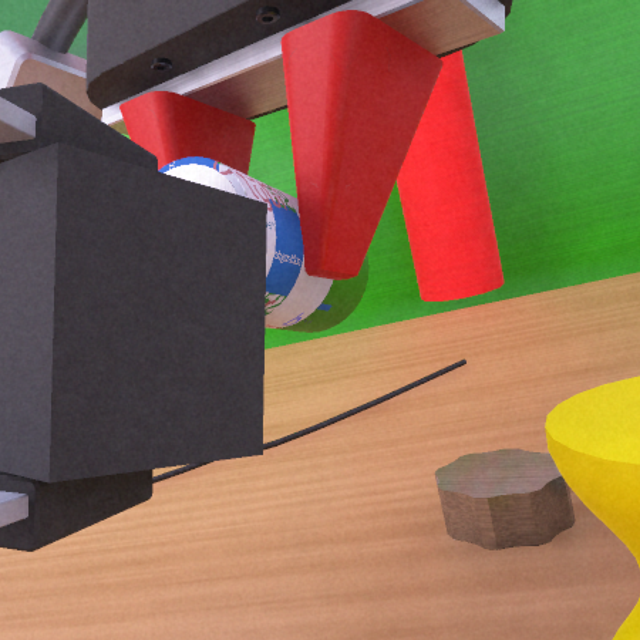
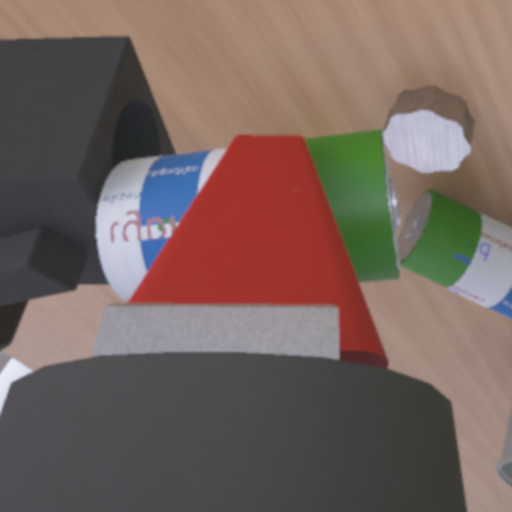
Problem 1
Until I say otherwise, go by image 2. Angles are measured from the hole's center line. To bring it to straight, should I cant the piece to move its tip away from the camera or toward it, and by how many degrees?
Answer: Tip toward the camera, 7°
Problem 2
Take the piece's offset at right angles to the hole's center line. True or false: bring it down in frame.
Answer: False
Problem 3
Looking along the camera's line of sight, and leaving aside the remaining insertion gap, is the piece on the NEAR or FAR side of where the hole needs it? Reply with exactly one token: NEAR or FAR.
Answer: NEAR
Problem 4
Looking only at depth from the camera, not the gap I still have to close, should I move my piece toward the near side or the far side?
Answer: Toward the far side.
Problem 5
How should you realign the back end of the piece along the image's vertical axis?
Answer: Tilt it down
